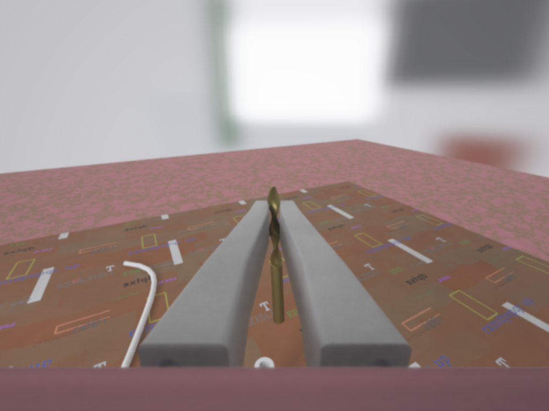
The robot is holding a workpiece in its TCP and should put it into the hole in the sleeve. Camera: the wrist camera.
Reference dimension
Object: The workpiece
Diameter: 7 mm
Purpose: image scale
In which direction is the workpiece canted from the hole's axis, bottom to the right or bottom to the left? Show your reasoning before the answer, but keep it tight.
Bottom at (278, 321)
50 mm back along its center line: (275, 242)
If it were straight, that would be at (279, 251)
The difference has a component of 3.7 px to the left
At about 1.81 px/mm, that's 3.7 / 1.81 = 2.0 mm
Its top leans asin(2.0 / 50) = 2° that way, so its bottom points to the right
=> right

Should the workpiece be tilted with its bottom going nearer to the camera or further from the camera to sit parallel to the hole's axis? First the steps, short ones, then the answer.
If it were straight, the workpiece would be seen about 43° from end-on
It's seen about 56° from end-on
Its top leans 56 - 43 = 13° further from the camera, so its bottom points nearer to the camera
=> further

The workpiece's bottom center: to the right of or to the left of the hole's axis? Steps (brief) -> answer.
Bottom at (278, 321), hole at (264, 365)
Gap along the axis ≈ 41.5 mm
Pushed straight in, it lands at (278, 367)
Its miss has a component of 13.9 px to the right
Scale that way ≈ 1.49 px/mm
Offset = 13.9 / 1.49 = 9.3 mm
=> right

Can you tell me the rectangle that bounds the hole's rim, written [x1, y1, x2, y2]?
[259, 360, 269, 371]

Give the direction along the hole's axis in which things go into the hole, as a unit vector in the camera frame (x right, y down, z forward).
[0.00, 0.92, 0.39]

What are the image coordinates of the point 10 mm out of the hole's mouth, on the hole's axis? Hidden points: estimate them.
(264, 355)

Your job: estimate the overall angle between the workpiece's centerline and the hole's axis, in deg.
14
